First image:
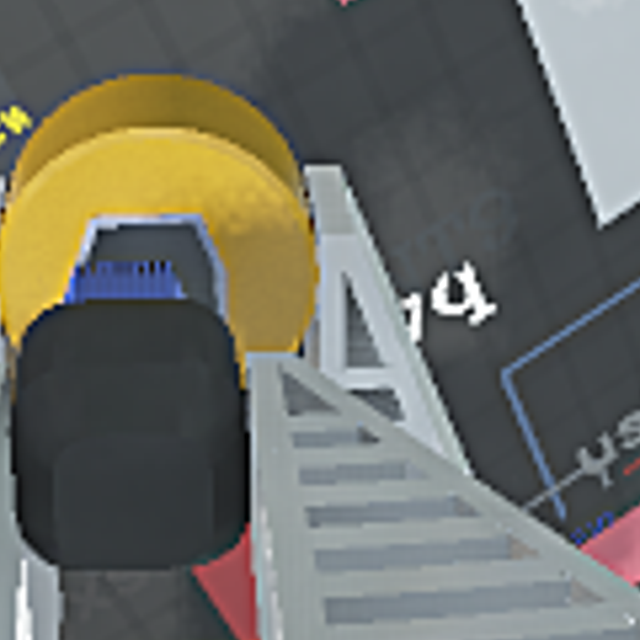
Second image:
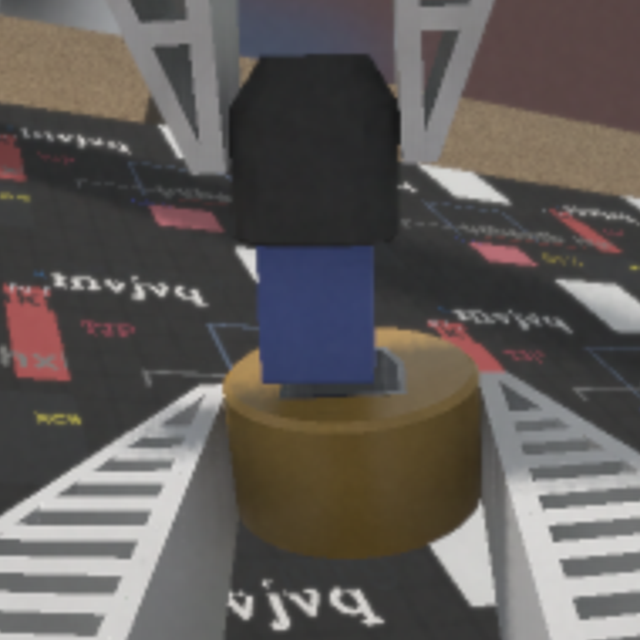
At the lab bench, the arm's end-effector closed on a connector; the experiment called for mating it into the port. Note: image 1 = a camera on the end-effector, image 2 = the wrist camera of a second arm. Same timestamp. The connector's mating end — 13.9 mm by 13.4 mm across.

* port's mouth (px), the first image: (149, 288)
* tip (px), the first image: (124, 325)
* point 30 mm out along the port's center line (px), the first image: (147, 437)
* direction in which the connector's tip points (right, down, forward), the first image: [-0.08, -0.21, 0.97]
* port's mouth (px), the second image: (344, 371)
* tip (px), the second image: (321, 366)
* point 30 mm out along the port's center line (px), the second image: (329, 141)
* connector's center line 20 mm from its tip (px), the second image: (317, 209)
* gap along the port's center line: 2.1 mm
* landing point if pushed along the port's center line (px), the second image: (322, 381)
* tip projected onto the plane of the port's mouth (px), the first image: (125, 316)
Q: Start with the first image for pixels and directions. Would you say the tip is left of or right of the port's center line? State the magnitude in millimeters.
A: 2.4 mm left
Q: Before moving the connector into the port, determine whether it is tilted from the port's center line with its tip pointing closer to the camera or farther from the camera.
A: farther
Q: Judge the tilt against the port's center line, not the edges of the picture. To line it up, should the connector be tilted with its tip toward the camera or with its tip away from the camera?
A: Tilt it 4.8° with its tip toward the camera.
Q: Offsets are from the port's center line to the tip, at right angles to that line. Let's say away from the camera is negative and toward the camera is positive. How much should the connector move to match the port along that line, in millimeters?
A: +3.3 mm
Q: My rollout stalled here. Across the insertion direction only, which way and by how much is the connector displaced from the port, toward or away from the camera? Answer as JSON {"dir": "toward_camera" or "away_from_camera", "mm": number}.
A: {"dir": "away_from_camera", "mm": 3.3}
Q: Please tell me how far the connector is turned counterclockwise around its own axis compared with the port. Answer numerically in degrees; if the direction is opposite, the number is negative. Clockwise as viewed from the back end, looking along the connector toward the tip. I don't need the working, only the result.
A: -1.5
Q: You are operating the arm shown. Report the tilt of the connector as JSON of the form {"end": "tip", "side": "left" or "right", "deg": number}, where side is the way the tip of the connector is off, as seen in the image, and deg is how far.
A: {"end": "tip", "side": "left", "deg": 2.0}
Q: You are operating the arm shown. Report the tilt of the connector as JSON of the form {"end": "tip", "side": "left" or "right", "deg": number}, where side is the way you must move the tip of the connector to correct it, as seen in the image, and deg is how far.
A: {"end": "tip", "side": "right", "deg": 2.0}
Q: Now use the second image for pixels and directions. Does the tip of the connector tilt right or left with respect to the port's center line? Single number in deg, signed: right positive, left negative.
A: -2.7
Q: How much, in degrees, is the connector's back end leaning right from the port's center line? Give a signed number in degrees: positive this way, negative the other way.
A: 2.7
